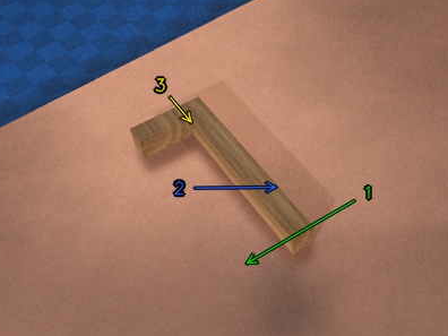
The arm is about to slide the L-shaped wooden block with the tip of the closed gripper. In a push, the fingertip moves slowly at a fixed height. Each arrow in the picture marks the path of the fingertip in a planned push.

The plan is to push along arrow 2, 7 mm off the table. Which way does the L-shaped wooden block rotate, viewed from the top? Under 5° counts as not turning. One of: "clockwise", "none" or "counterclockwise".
counterclockwise
